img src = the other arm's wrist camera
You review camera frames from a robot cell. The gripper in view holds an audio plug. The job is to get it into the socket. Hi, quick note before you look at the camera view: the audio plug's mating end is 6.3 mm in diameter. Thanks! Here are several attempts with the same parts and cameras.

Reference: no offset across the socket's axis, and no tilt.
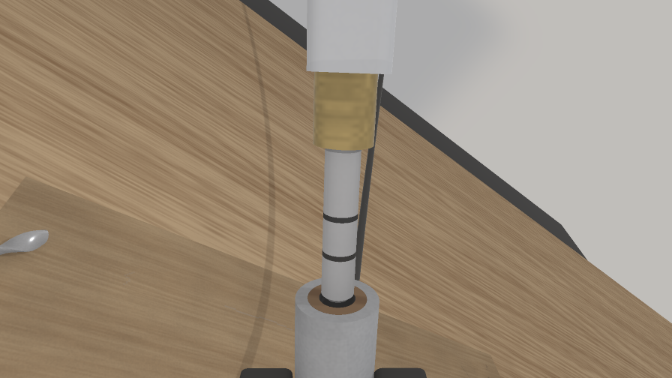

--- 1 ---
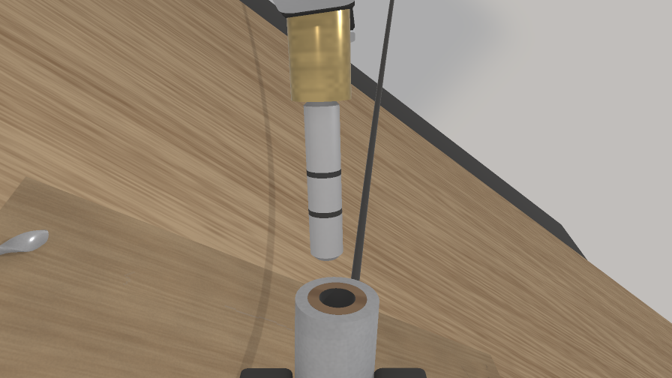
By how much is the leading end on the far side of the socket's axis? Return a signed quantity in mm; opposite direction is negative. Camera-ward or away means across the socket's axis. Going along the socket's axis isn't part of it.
+2.7
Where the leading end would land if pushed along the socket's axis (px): [325, 289]

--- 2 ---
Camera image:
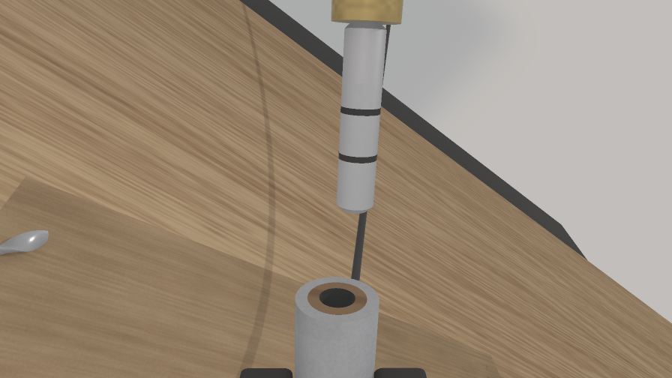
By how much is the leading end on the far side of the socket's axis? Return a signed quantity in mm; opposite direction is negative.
-3.5
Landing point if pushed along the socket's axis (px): [349, 308]

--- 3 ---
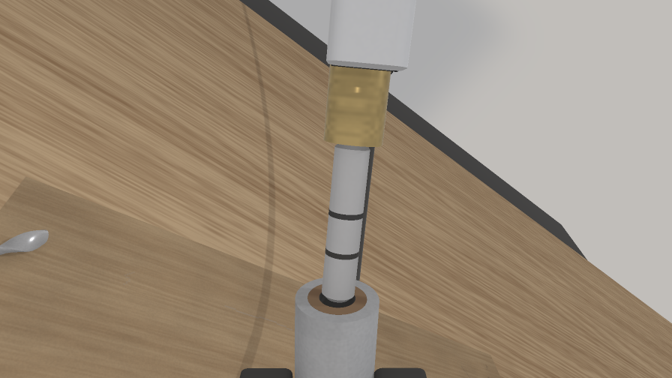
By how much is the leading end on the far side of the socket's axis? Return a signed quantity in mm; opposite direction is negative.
-0.4
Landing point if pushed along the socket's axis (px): [337, 298]

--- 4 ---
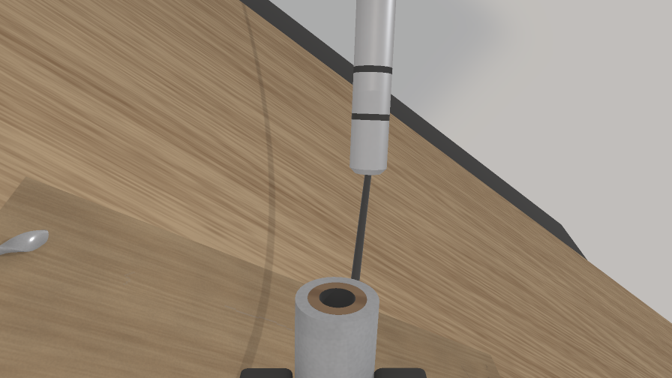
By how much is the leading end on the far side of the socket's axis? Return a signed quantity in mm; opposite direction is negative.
-2.0
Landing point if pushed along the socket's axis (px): [360, 304]

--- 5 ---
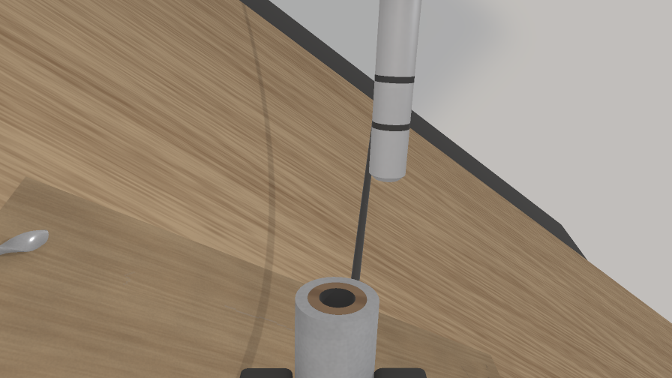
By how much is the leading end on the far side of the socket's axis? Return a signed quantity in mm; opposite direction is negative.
-0.4
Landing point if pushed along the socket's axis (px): [377, 301]

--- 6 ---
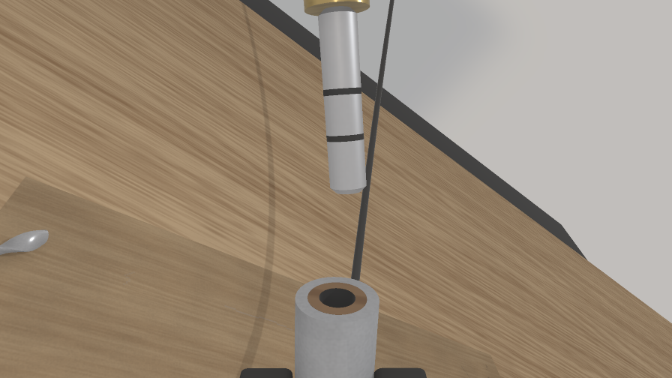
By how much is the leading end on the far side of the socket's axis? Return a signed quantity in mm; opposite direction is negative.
-1.8
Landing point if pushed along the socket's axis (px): [343, 303]

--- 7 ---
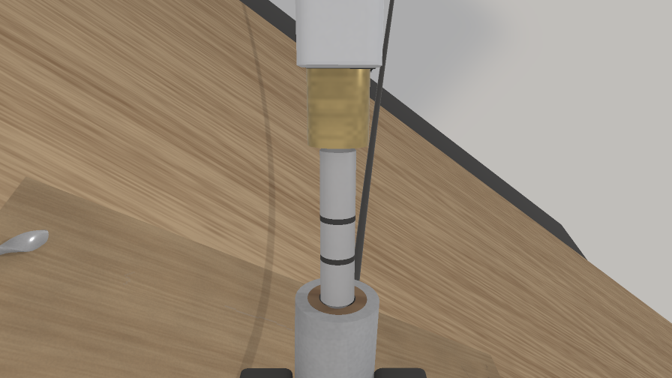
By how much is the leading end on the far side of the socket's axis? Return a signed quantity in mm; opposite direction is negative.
-2.3
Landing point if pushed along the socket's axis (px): [337, 304]
